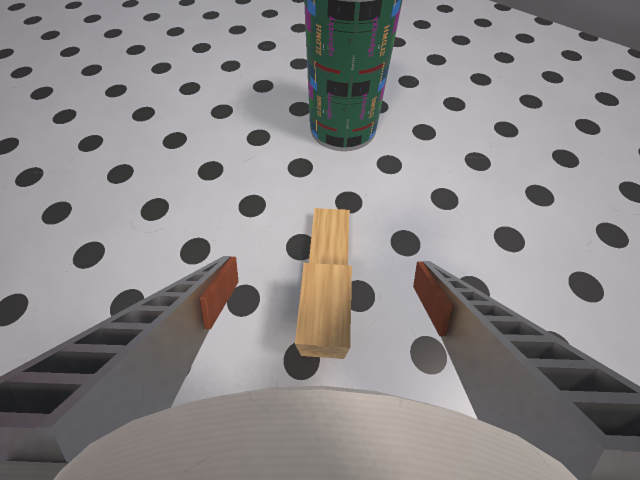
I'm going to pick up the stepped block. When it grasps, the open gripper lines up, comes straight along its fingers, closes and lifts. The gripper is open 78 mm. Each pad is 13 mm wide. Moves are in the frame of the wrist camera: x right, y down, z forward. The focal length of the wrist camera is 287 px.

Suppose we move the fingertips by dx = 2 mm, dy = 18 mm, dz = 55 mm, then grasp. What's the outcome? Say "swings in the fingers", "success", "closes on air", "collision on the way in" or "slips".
success

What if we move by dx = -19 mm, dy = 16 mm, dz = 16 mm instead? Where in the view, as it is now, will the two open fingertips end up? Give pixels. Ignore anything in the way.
(209, 298) and (366, 302)

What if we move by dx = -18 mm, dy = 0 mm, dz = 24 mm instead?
(217, 264) and (364, 268)

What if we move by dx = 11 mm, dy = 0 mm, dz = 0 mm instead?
(261, 269) and (438, 274)

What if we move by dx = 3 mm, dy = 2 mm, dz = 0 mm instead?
(244, 273) and (421, 278)

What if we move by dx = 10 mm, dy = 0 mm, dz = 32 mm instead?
(272, 263) and (413, 267)
